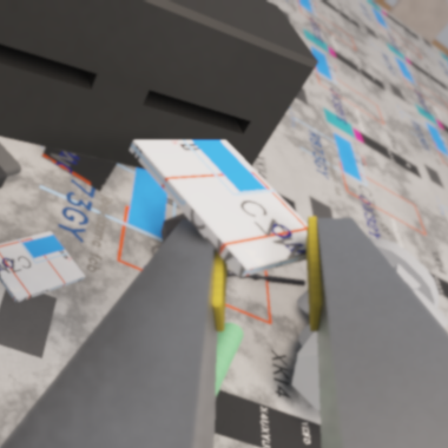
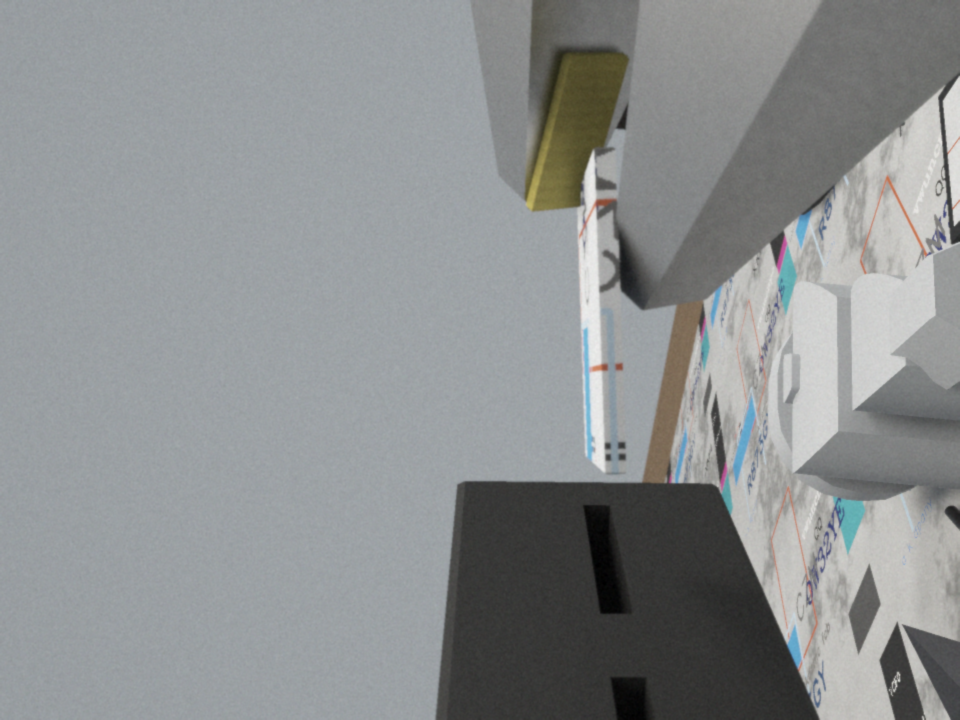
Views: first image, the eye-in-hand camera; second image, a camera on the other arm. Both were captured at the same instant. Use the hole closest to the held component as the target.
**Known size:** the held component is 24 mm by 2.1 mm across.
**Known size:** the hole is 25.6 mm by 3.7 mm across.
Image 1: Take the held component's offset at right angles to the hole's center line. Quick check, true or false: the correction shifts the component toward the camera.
False
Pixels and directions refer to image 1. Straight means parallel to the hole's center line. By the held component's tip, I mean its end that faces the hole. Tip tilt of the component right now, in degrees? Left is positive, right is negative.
+16.5°
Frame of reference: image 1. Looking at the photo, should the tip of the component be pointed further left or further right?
It should be pointed further right.
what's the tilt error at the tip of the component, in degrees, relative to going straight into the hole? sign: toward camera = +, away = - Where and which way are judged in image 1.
+14.3°
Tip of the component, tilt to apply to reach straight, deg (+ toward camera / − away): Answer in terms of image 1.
-14.3°
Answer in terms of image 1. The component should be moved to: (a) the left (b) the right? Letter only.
b
